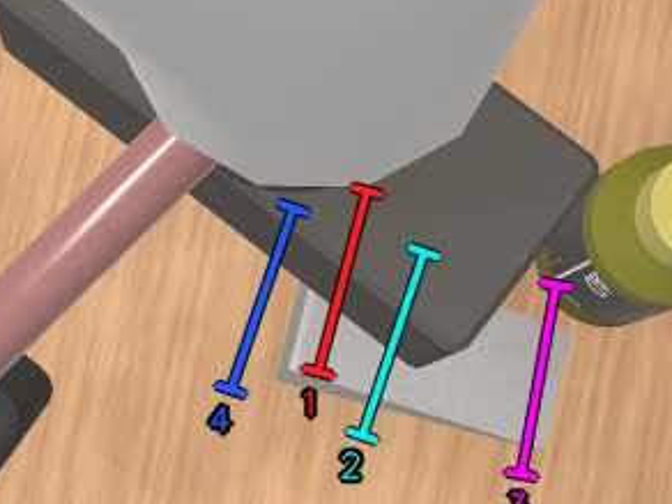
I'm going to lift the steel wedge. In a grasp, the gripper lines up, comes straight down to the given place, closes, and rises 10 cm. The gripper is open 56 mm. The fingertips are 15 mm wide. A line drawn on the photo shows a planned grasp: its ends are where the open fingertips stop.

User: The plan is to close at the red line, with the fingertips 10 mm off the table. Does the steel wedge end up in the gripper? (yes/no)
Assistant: no
